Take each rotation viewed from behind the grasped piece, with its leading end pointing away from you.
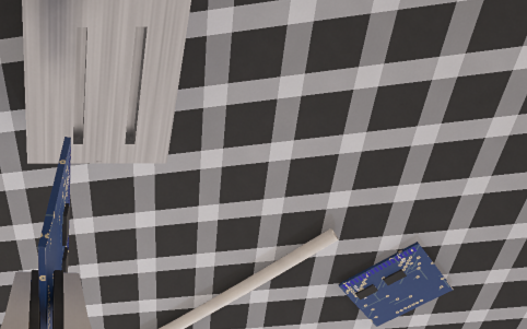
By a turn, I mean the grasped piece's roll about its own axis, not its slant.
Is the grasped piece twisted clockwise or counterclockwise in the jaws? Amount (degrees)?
Counterclockwise, 1°
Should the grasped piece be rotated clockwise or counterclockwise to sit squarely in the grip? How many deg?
Clockwise, 1°
